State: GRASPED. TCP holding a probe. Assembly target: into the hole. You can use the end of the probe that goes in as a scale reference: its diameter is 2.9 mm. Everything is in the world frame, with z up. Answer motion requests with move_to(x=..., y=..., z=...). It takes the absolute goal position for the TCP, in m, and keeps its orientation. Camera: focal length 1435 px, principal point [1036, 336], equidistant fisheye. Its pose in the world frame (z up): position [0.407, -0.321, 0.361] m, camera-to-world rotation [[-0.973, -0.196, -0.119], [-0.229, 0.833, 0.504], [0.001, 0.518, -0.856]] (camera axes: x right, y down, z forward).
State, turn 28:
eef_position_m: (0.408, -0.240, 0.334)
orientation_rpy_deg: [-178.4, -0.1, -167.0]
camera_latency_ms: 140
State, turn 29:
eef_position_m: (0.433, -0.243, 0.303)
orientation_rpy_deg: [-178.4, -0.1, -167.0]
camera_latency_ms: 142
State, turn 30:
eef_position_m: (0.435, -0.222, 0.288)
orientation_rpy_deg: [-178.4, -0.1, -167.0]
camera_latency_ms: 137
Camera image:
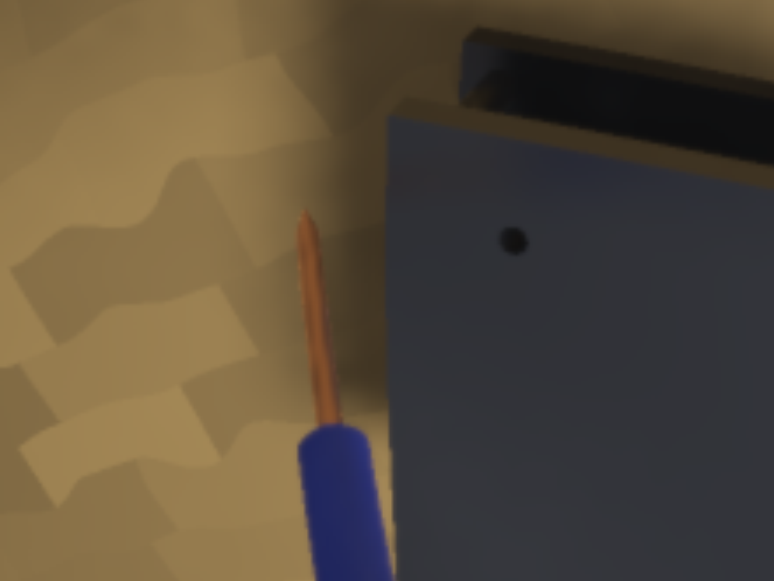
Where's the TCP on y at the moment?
-0.222 m

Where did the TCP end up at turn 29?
(0.433, -0.243, 0.303)
